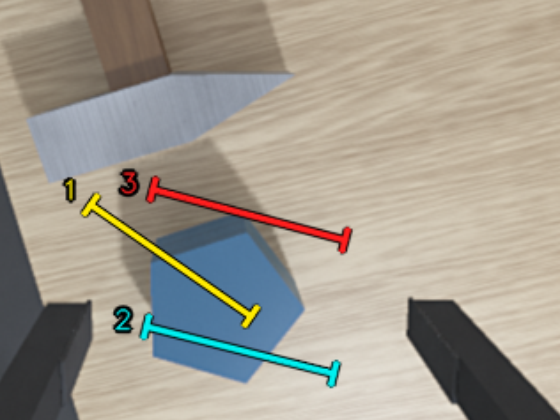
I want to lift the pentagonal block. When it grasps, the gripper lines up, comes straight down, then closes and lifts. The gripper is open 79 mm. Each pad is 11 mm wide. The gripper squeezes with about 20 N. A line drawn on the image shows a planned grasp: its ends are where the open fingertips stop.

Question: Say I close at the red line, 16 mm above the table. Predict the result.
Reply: A finger catches its edge, and pushes it aside.
